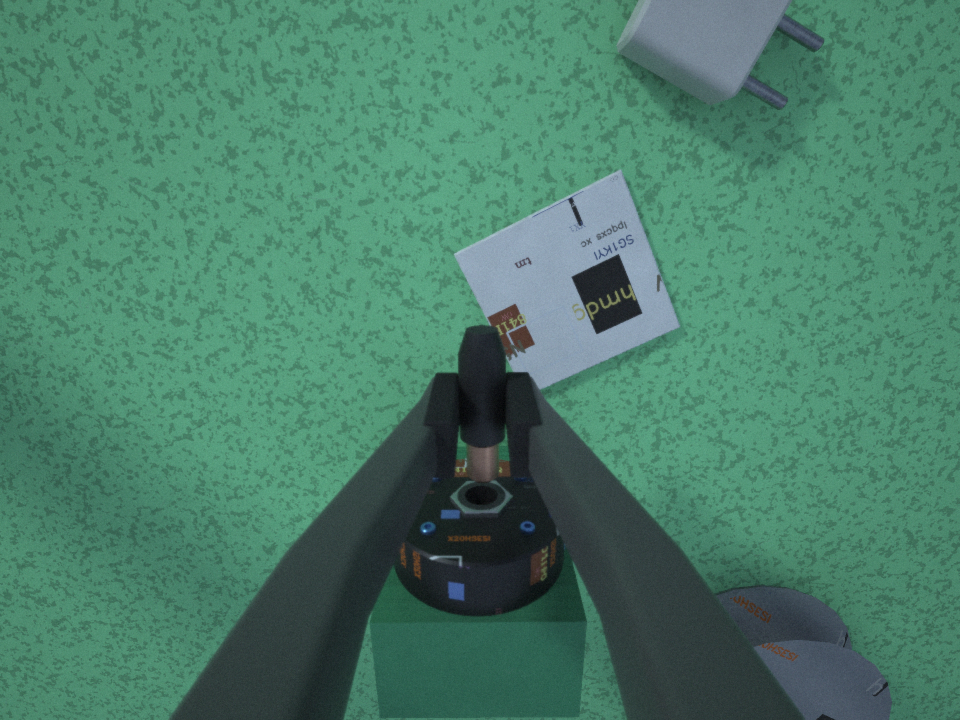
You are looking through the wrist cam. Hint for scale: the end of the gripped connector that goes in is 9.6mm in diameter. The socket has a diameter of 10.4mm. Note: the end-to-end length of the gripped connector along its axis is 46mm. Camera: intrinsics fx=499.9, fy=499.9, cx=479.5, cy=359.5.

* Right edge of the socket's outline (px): (498, 495)
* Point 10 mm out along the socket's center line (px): (481, 467)
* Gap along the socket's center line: 8.3 mm
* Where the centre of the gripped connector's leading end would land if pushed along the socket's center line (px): (483, 500)
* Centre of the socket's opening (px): (481, 495)
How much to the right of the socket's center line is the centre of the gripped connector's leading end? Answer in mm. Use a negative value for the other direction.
0.5
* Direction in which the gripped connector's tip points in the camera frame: [0.01, 0.94, 0.33]
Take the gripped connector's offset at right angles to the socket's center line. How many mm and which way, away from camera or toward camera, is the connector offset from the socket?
2.7 mm toward the camera.
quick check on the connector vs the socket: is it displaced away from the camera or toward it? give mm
toward the camera, 2.7 mm
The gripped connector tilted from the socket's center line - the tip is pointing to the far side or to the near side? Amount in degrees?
0°
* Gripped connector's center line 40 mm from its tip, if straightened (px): (481, 351)
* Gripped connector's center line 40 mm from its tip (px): (481, 351)
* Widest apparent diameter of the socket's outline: 33 px
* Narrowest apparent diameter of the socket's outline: 19 px
